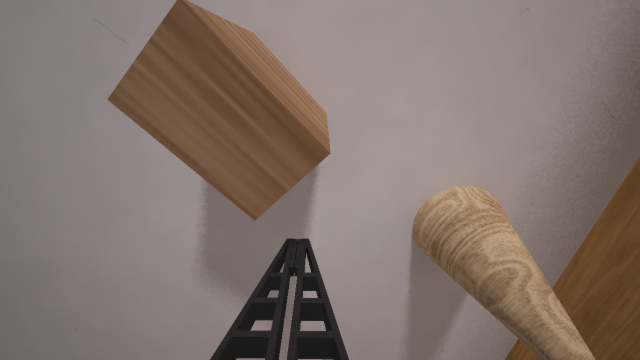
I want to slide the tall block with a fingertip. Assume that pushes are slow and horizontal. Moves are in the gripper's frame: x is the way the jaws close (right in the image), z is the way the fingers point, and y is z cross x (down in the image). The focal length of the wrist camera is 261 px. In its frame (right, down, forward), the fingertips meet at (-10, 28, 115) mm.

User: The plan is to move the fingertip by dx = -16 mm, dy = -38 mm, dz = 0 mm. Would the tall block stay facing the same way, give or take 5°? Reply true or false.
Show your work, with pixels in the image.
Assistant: The push goes from (298, 243) to (252, 162).
In the image, it goes mostly up.
The center of mass is at (253, 108). Projected to the push's height, it's at (247, 112).
The push's line passes left of the center of mass.
Pushing up, left of the center of mass, turns it clockwise.
Answer: false
